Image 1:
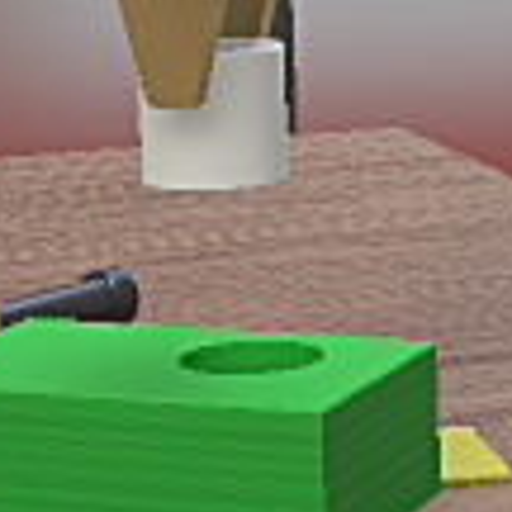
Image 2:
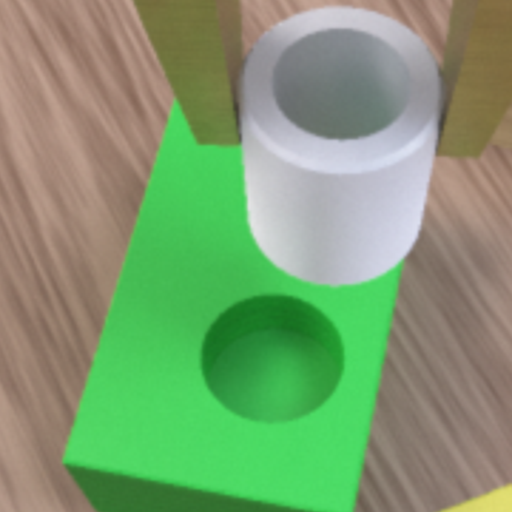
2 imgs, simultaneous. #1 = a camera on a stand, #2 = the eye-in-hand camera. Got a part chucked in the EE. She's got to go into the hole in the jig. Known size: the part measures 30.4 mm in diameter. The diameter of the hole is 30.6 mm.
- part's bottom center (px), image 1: (215, 177)
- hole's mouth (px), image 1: (251, 357)
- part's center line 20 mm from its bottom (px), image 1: (212, 82)
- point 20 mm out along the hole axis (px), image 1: (247, 261)
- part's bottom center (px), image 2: (334, 210)
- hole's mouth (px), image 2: (272, 357)
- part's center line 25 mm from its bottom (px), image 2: (340, 99)
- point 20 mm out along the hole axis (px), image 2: (268, 304)
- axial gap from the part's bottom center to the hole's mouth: 35.3 mm
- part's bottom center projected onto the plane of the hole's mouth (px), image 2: (329, 318)
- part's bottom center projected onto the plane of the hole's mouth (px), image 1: (222, 343)
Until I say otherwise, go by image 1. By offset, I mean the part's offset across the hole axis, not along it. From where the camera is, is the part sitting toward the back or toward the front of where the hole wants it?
back
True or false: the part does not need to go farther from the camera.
True
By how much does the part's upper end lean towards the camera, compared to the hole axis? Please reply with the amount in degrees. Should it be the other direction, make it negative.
0
